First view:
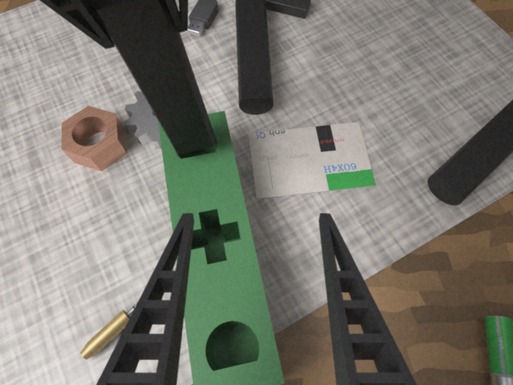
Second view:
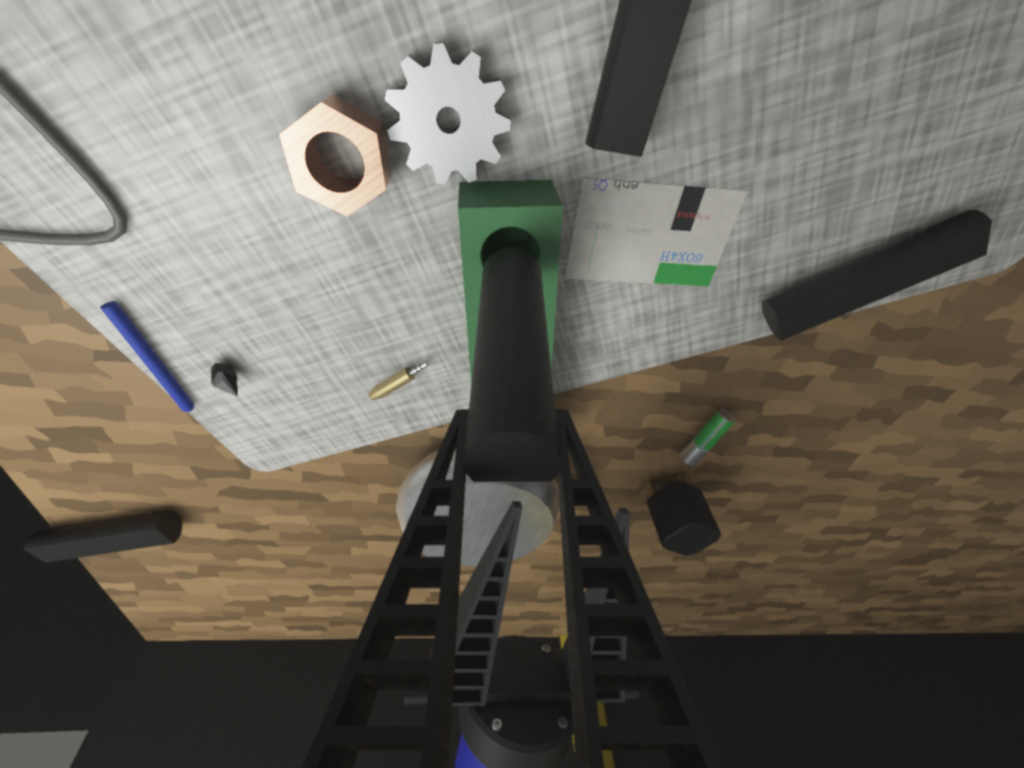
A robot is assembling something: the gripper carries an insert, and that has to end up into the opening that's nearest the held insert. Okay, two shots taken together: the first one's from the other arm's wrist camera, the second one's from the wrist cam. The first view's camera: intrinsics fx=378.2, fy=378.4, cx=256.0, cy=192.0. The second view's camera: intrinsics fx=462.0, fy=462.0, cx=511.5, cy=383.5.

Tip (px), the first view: (194, 140)
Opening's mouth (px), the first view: (196, 144)
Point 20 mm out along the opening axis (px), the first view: (191, 127)
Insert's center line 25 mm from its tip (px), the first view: (183, 117)
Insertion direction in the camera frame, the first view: [0.01, 0.40, 0.92]
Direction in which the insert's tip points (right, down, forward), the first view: [0.07, 0.37, 0.92]
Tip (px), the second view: (511, 275)
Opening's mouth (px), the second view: (510, 255)
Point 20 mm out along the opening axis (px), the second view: (513, 276)
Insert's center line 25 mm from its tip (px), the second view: (511, 305)
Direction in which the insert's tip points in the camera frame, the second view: [0.00, -0.66, 0.76]
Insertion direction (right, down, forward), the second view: [-0.07, -0.65, 0.76]
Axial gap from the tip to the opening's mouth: 12.0 mm
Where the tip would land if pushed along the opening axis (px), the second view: (510, 263)
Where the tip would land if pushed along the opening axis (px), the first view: (197, 149)

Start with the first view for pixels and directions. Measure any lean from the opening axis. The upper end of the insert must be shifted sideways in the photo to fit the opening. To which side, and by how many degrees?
Right, 4°

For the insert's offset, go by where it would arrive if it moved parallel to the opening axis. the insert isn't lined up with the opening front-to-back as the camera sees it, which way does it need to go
back, away from the camera

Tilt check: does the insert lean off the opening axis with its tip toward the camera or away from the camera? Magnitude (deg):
0°

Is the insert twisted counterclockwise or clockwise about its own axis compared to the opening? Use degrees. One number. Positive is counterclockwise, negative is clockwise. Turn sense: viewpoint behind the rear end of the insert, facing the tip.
0
